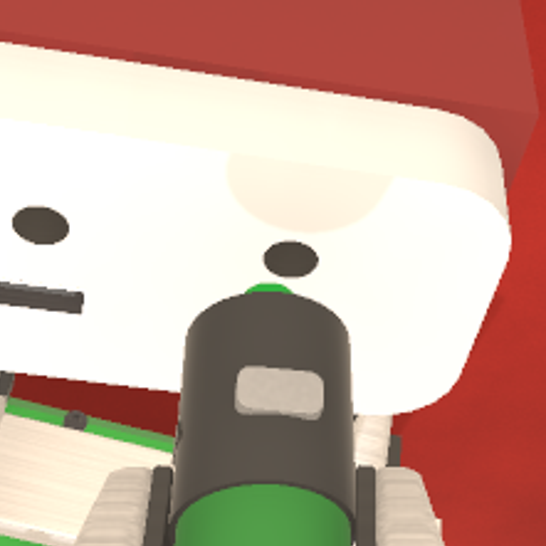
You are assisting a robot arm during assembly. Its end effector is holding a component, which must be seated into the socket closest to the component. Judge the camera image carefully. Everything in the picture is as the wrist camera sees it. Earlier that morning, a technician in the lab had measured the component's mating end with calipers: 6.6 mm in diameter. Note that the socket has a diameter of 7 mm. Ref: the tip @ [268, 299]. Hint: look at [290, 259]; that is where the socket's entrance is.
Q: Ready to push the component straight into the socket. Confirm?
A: No. Swing the component's rear end 2 degrees left, pivoting on its tip. Shift the component 0.0024 m right and 0.0023 m to the far side. Then push it straight in.
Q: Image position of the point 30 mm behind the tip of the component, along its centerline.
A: [263, 532]
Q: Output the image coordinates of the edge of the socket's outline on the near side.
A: [291, 240]
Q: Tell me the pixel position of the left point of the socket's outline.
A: [262, 258]
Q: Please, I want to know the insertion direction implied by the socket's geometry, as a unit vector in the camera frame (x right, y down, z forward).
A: [0.00, -0.63, 0.78]
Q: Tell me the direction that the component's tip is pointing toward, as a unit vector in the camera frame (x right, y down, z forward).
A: [-0.04, -0.62, 0.78]
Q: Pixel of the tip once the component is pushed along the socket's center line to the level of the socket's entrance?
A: [272, 246]
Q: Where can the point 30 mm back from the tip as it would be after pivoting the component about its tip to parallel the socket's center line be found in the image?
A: [252, 533]
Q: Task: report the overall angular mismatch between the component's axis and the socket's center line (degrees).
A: 2 degrees
